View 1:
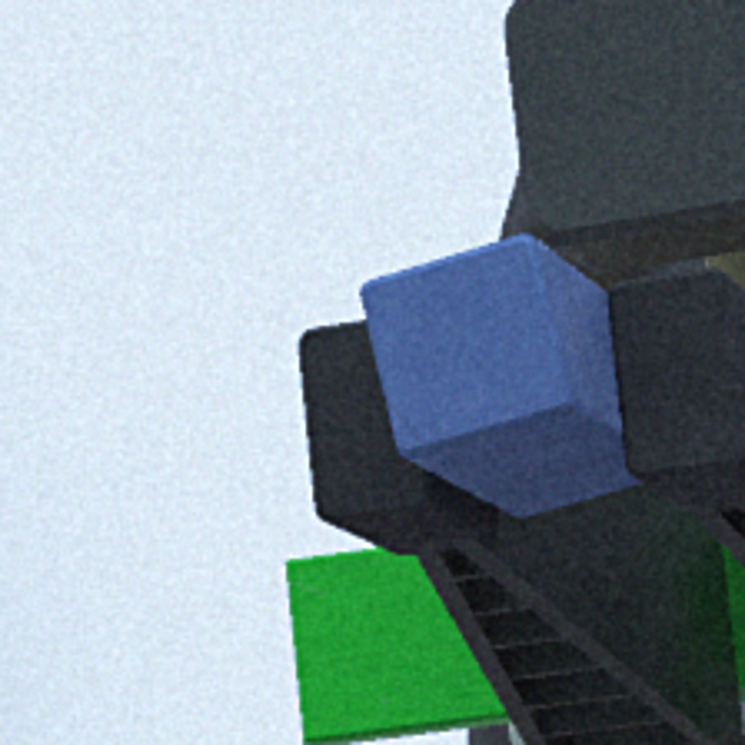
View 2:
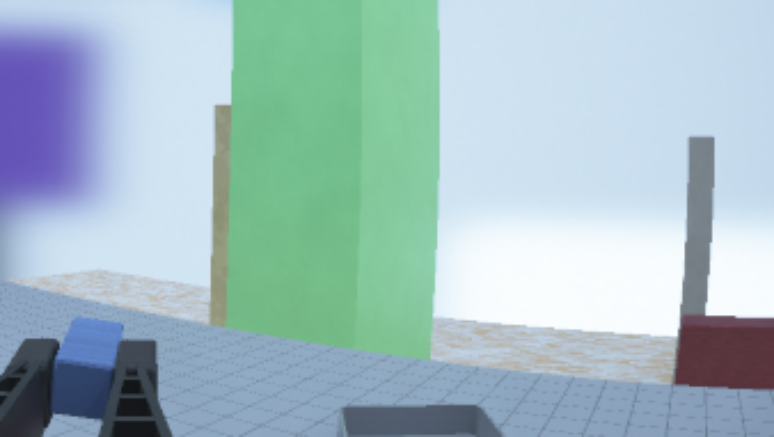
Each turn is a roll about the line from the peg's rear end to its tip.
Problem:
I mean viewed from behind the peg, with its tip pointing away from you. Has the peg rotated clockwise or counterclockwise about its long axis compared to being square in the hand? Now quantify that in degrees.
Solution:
clockwise, 8.0°

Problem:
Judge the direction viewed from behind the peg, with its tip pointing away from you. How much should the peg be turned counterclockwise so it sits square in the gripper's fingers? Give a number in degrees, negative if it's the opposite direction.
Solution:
8.0

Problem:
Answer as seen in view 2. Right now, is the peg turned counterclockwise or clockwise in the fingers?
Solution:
clockwise

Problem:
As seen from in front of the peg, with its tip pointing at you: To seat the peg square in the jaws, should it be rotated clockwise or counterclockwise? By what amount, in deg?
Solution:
clockwise, 8.0°
